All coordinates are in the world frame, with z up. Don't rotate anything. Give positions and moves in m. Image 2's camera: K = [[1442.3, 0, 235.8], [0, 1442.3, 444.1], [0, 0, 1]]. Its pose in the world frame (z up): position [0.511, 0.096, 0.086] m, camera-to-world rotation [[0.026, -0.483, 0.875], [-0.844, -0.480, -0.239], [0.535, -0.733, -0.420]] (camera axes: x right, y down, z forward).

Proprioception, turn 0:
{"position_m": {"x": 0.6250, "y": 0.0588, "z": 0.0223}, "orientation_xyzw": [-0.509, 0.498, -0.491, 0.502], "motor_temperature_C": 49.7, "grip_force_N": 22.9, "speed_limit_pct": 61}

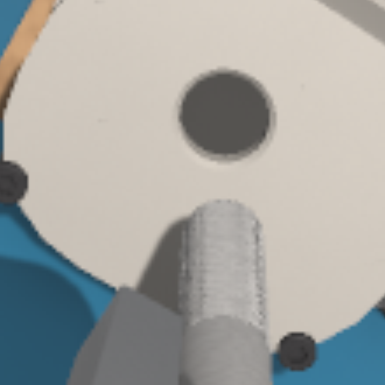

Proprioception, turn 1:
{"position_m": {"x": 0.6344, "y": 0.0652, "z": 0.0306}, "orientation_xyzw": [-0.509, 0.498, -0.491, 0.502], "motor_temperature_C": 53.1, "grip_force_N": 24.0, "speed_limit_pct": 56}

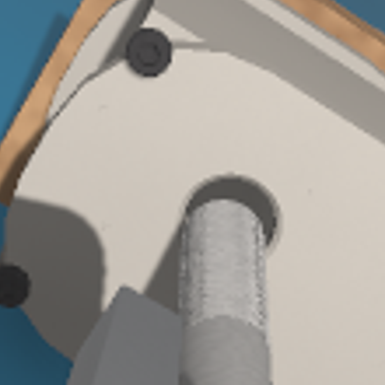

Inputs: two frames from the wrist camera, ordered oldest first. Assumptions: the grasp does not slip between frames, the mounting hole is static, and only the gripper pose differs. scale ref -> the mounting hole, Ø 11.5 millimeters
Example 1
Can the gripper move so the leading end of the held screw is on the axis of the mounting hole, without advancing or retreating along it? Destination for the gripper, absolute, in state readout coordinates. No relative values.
{"x": 0.6344, "y": 0.0646, "z": 0.0310}
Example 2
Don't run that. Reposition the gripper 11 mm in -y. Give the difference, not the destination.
{"x": 0.0000, "y": -0.0110, "z": 0.0000}
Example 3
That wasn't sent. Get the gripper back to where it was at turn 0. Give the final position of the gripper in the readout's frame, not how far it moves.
{"x": 0.6250, "y": 0.0588, "z": 0.0223}
